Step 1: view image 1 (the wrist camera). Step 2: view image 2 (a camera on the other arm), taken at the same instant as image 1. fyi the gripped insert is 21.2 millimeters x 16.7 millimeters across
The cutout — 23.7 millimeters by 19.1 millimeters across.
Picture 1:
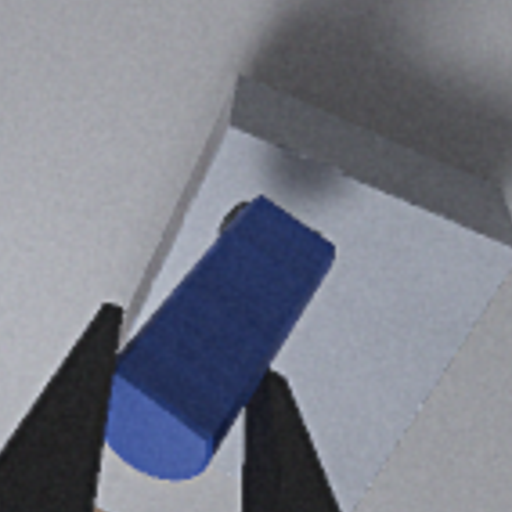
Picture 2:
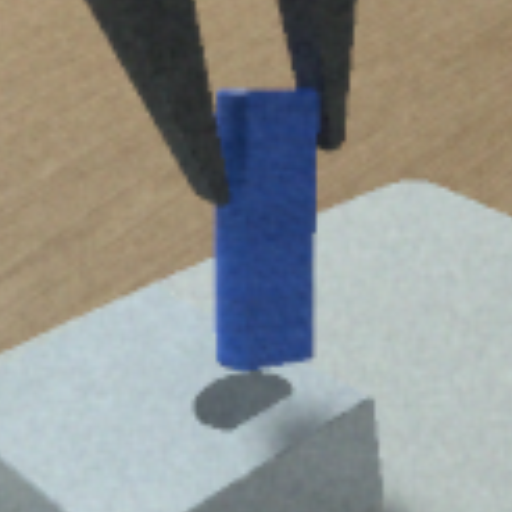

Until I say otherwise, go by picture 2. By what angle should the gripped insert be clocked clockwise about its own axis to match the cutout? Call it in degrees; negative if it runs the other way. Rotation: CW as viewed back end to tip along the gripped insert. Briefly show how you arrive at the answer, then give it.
Across its tip, its midline runs from (226, 367) to (301, 354)
Matched to the cutout, that would run from (228, 368) to (299, 354)
So it's rolled about 4° clockwise
Final answer: -4

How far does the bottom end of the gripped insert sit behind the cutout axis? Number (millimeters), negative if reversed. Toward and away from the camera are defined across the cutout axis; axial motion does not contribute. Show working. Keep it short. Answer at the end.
Picture 2: tip at (264, 361), cutout at (243, 399)
Picture 1: tip at (286, 238), cutout at (270, 242)
Let g be the gap along the axis, d the offset away from picture 2's camera, and s the offset to the right in picture 2
s ≈ 6.2 mm
In picture 2 it looks 7.4 mm out along the axis: 0.83 g + 0.55 d - 0.01 s = 7.4
In picture 1 it looks 3.2 mm across the axis (right is positive): -0.81 d - 0.58 s = 3.2
Solving: g = 14.6 mm, d = -8.4 mm
Final answer: -8.4

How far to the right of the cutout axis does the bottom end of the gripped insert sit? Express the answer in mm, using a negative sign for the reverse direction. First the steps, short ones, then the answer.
Tip at (264, 361), cutout at (243, 399)
Gap along the axis ≈ 14.6 mm
Pushed straight in, it lands at (273, 415)
Its miss has a component of 27.2 px to the right
Scale that way ≈ 4.41 px/mm
Offset = 27.2 / 4.41 = 6.2 mm
Final answer: +6.2

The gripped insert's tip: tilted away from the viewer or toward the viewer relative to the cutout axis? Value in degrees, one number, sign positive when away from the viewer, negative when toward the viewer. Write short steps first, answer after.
If it were straight, the gripped insert would be seen about 58° from end-on
It's seen about 76° from end-on
Its back end leans 76 - 58 = 18° away from the viewer, so its tip points toward the viewer
Final answer: -18

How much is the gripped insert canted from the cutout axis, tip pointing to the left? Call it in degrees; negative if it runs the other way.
+9

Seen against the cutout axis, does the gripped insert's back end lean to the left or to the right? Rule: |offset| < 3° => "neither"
right
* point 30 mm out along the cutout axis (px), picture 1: (264, 323)
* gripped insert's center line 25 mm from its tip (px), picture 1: (236, 306)
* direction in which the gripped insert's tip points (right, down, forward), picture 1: [0.41, -0.36, 0.84]
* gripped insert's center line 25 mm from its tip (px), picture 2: (265, 246)
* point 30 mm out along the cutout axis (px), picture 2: (222, 286)
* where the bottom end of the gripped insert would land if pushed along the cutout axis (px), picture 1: (288, 204)

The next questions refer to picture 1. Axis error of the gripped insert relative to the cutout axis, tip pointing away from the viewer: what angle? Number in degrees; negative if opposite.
-2
